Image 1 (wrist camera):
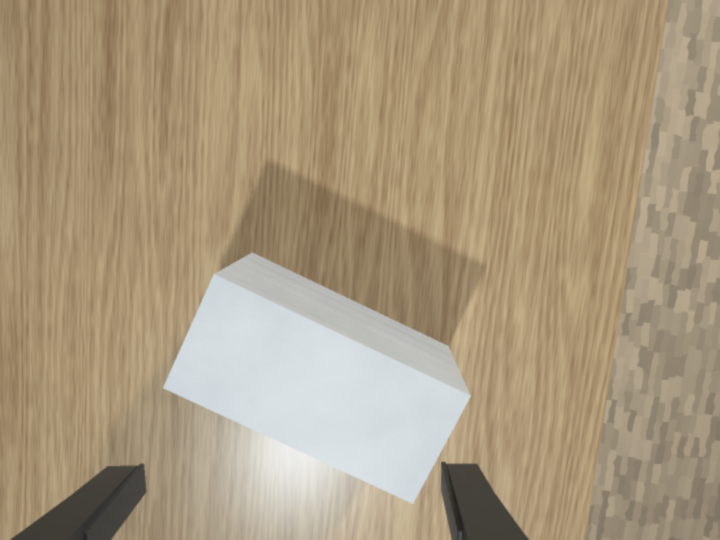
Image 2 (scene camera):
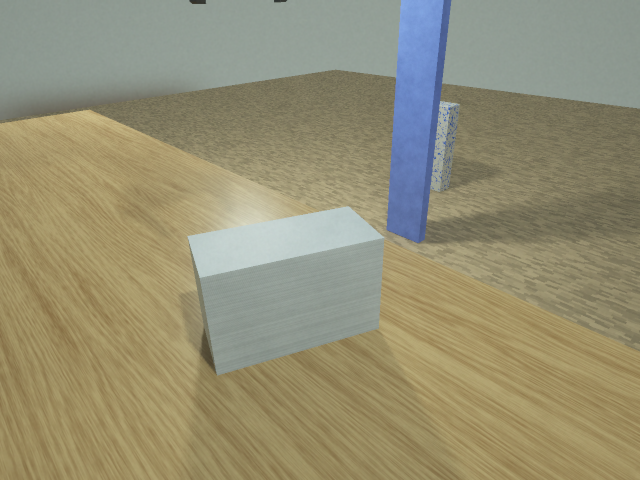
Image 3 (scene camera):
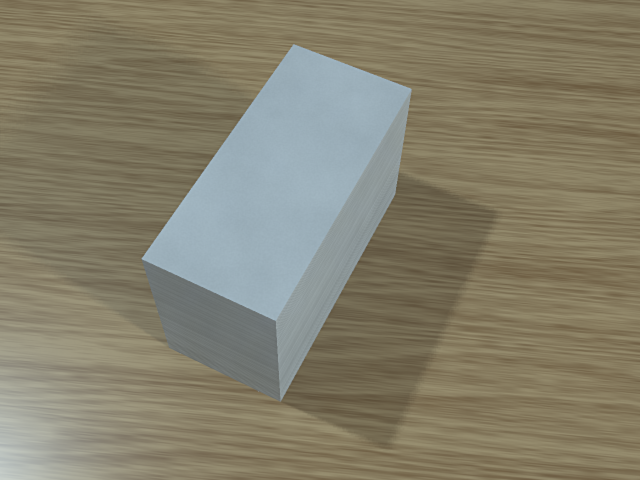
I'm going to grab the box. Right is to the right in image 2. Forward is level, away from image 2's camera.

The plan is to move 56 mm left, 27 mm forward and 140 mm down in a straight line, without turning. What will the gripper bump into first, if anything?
Nothing
